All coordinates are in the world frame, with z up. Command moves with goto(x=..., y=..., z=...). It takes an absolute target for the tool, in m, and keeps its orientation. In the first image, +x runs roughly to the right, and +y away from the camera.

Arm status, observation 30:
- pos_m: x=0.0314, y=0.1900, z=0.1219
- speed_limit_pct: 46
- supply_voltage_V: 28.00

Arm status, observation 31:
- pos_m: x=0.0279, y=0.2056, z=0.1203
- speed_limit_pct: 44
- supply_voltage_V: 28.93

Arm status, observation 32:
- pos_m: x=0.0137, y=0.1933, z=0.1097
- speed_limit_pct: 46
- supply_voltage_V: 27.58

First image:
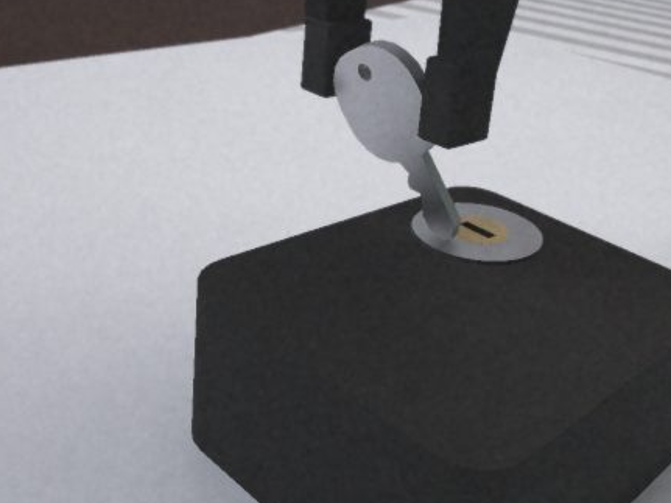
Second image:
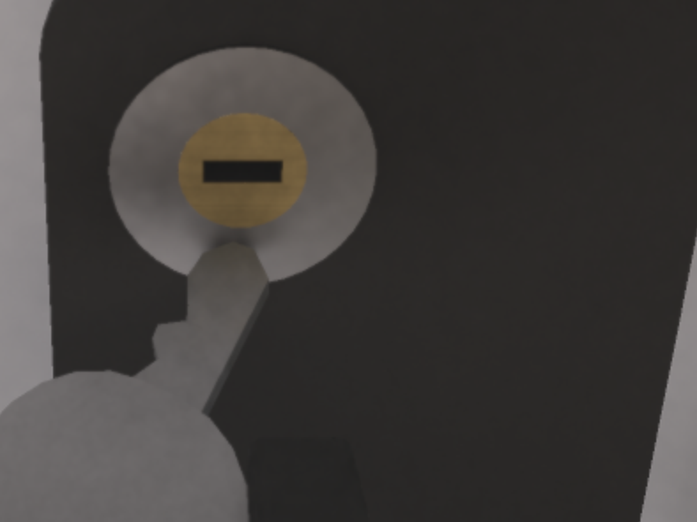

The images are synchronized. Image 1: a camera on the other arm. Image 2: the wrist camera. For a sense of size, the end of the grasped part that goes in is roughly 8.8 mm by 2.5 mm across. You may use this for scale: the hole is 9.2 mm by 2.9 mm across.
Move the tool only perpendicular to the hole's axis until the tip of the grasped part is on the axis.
goto(x=0.0200, y=0.2011, z=0.1097)
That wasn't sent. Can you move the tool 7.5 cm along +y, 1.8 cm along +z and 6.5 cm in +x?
goto(x=0.0787, y=0.2683, z=0.1277)
